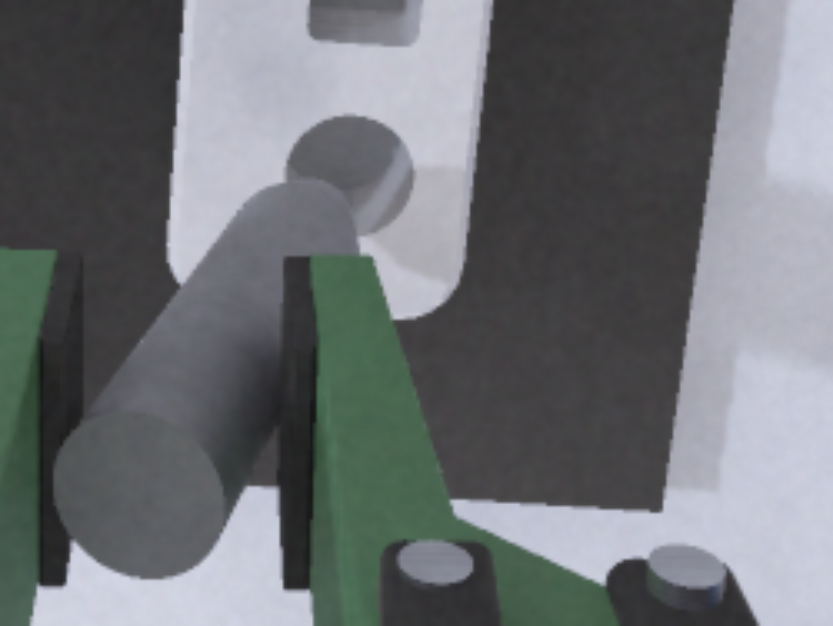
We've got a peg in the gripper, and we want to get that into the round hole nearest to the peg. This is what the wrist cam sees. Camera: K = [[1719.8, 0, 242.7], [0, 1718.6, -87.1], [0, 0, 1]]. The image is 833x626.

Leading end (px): (311, 218)
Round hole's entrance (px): (349, 177)
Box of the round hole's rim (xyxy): [284, 115, 414, 237]
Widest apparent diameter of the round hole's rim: 130 px
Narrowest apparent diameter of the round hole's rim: 122 px
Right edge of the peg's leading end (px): (353, 215)
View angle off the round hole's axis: 21 degrees
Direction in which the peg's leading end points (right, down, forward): [0.26, -0.18, 0.95]
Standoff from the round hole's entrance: 11.6 mm
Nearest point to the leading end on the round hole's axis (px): (356, 213)
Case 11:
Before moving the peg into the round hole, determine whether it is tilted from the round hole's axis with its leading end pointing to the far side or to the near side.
Far side
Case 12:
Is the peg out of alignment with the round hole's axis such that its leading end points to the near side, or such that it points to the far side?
Far side
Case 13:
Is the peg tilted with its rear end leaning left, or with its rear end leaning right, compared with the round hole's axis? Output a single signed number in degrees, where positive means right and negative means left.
-15
